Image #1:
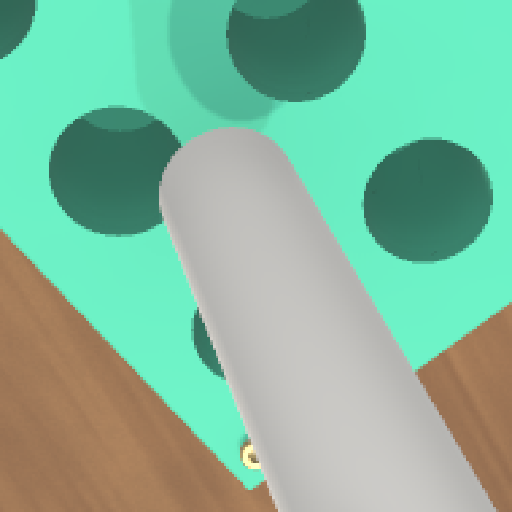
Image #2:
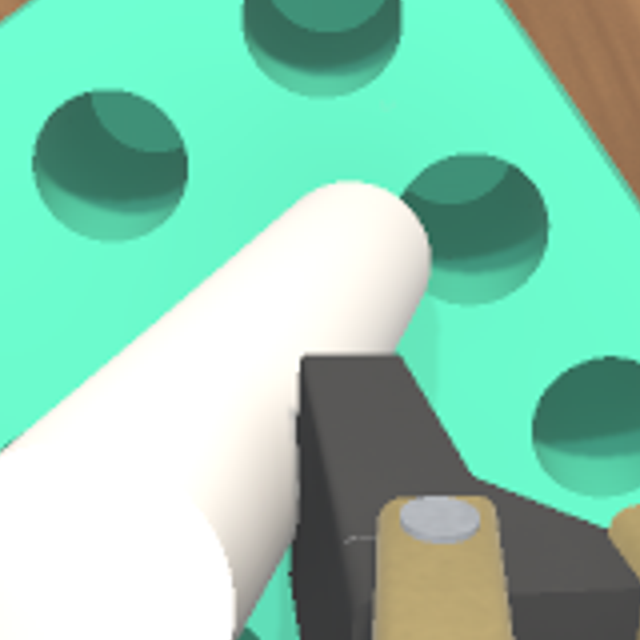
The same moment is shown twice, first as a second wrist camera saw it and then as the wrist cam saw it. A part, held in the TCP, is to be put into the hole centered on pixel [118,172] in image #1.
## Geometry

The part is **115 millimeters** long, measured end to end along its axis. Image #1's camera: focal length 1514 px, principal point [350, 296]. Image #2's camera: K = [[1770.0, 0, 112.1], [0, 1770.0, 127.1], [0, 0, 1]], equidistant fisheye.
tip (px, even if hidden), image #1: [226, 188]
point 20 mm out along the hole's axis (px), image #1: [117, 221]
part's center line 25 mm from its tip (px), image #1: [266, 270]
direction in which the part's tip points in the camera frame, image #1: [-0.27, -0.48, 0.83]
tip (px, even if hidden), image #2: [352, 259]
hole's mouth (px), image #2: [470, 230]
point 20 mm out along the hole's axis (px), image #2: [481, 276]
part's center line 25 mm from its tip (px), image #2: [319, 301]
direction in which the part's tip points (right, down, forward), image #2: [0.27, -0.11, 0.96]
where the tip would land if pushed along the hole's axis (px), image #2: [352, 234]
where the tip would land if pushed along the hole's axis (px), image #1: [221, 161]
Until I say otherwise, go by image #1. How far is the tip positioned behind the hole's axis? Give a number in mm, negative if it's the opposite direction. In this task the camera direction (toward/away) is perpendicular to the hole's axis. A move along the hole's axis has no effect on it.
-1
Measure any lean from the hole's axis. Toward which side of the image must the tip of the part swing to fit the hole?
Right
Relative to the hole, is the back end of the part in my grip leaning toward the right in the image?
Yes
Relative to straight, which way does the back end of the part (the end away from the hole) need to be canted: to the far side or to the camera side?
Camera side
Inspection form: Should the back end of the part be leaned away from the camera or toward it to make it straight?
The back end should be leaned 6.1° toward the camera.
